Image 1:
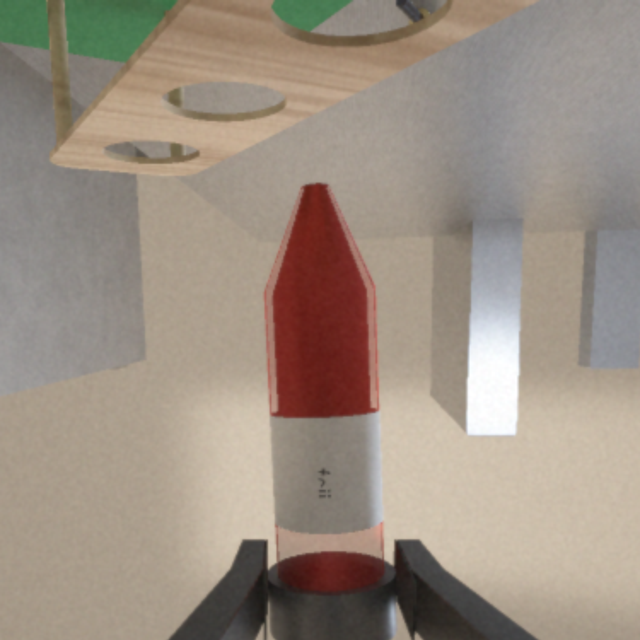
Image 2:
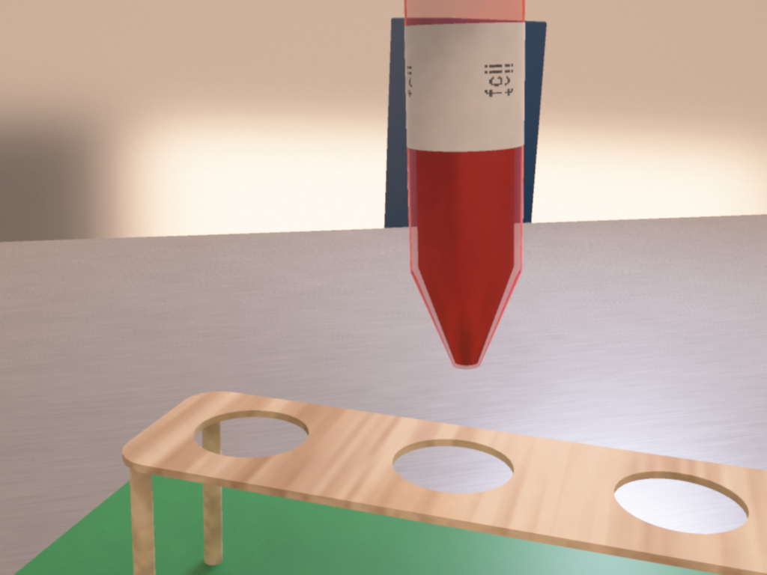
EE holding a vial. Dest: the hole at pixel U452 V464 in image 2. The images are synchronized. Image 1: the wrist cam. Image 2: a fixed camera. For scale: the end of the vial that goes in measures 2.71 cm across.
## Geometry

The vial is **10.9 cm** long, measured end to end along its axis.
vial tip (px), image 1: (315, 186)
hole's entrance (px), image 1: (224, 103)
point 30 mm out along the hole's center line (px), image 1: (228, 243)
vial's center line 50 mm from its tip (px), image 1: (323, 395)
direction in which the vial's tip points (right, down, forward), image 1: [-0.05, -0.99, -0.10]
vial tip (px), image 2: (466, 364)
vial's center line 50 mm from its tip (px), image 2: (465, 162)
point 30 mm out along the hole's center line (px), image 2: (460, 340)
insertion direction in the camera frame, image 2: [-0.03, 0.96, 0.26]
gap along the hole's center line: 16 mm
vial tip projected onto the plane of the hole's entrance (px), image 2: (462, 426)
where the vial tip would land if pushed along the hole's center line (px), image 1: (314, 113)

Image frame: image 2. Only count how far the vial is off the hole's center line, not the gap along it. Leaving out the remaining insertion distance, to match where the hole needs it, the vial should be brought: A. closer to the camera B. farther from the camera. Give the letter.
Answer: A

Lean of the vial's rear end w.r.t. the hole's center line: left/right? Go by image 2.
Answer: left

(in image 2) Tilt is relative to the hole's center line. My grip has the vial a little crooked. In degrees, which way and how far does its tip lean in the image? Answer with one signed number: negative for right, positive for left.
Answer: -4°

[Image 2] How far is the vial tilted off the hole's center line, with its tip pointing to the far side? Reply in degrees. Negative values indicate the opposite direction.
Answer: 0

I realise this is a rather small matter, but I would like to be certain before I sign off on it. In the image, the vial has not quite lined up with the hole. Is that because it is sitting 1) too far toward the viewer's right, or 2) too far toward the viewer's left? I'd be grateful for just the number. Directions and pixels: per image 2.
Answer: 1

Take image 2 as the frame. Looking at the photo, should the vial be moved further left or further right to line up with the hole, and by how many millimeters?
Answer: Further left, 2 mm
